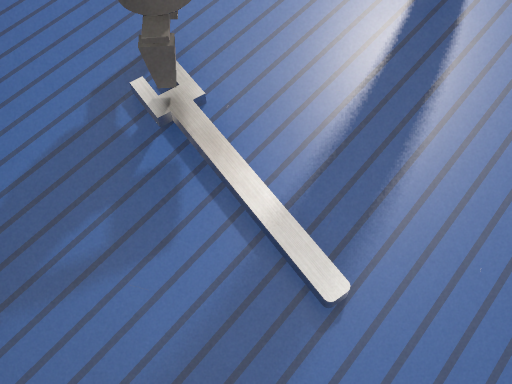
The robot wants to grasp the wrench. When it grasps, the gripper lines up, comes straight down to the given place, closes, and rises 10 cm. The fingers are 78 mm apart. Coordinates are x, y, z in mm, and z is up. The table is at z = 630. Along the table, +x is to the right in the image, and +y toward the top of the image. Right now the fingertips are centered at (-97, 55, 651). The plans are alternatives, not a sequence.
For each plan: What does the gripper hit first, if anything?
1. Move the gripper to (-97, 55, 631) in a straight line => The wrench
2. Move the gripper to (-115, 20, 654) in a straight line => Nothing
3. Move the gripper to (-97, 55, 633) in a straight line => The wrench
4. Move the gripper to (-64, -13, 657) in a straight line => Nothing
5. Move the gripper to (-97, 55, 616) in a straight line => The wrench
